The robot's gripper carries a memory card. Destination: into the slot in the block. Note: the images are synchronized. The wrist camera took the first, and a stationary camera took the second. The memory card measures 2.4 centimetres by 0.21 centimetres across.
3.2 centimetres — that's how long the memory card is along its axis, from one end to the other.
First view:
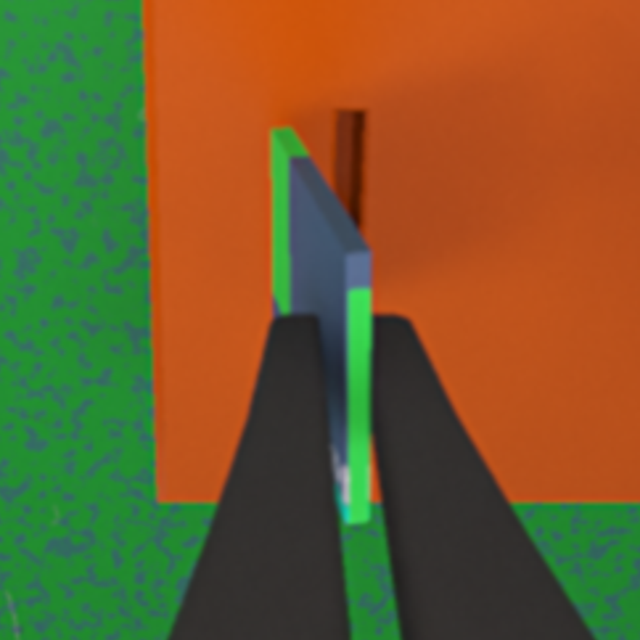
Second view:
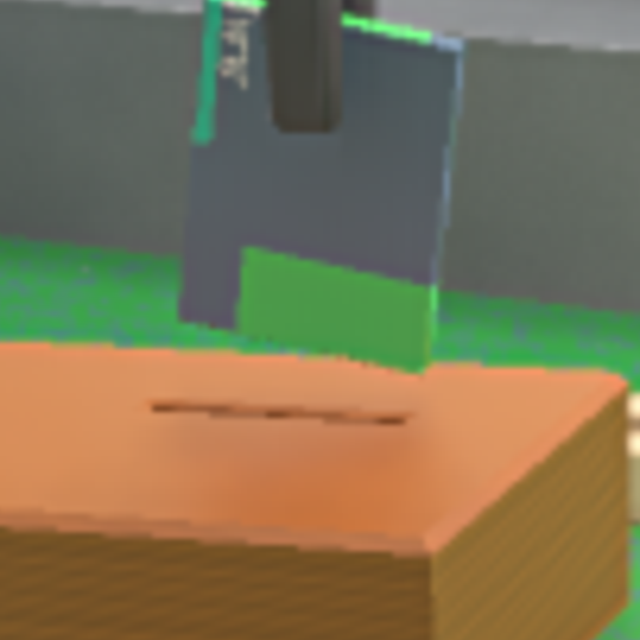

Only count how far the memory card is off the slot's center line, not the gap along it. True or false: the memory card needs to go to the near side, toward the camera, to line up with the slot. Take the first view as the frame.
False
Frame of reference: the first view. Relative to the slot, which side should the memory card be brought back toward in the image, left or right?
Right
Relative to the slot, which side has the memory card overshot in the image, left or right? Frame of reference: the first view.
Left
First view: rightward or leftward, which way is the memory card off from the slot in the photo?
leftward
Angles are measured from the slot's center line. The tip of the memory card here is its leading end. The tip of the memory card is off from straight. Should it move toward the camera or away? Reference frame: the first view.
toward
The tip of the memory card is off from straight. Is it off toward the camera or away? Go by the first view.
away
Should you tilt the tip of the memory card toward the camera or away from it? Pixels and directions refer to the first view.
toward
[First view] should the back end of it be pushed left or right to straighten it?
left
